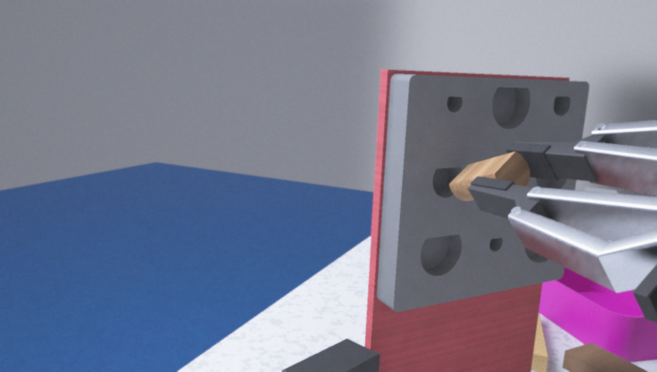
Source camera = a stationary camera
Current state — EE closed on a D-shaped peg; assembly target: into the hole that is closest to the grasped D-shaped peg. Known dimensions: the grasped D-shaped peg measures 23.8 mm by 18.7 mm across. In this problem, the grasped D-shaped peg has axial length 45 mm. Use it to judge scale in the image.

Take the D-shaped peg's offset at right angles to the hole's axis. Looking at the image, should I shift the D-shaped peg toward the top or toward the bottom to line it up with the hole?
Shift it toward the bottom of the image.

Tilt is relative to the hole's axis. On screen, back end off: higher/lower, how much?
Higher, 16°

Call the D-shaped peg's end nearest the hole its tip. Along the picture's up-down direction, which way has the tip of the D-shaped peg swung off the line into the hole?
Downward

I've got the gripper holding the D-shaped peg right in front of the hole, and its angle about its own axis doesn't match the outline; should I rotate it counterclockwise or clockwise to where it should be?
Rotate it 36° clockwise.

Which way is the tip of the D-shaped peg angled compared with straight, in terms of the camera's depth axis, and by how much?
Away from the camera, 13°
